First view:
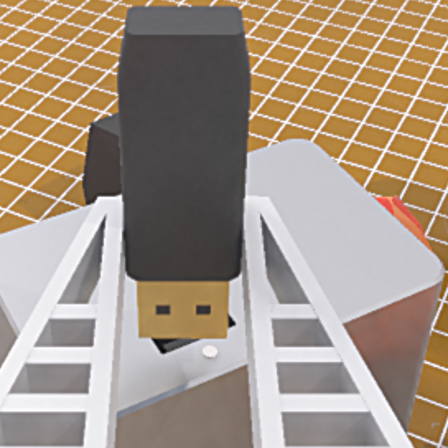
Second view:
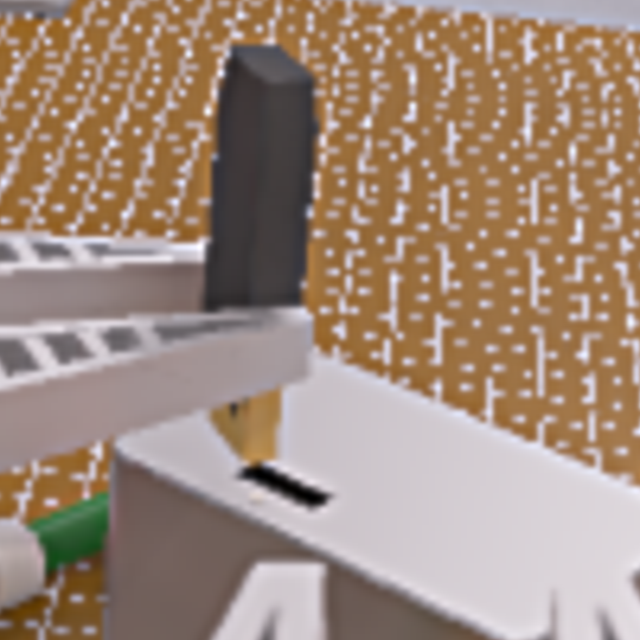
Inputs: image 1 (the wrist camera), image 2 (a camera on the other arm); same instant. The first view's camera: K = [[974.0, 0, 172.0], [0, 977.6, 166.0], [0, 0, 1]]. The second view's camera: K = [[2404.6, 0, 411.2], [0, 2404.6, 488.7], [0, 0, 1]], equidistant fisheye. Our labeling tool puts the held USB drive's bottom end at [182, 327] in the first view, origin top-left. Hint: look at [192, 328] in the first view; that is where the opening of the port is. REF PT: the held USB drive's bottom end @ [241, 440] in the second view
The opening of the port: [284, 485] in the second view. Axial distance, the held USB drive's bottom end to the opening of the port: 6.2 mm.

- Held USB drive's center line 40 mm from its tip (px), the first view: [184, 78]
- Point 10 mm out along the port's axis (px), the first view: [192, 278]
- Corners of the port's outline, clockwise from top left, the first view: [146, 332], [220, 303], [237, 324], [161, 355]
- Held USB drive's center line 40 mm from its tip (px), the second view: [266, 124]
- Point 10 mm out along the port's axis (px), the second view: [290, 412]
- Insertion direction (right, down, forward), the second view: [-0.10, 0.87, 0.48]
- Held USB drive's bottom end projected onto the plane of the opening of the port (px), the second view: [237, 486]
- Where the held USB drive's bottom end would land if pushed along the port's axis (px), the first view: [182, 357]
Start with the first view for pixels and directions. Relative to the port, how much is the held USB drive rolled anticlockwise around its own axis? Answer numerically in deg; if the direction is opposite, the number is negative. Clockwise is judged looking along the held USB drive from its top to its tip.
-28
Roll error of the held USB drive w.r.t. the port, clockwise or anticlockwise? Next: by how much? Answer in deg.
Clockwise, 28 deg
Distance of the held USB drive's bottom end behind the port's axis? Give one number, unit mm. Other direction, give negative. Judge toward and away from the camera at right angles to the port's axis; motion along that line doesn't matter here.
-6
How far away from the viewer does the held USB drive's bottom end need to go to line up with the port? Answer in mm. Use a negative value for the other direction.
6
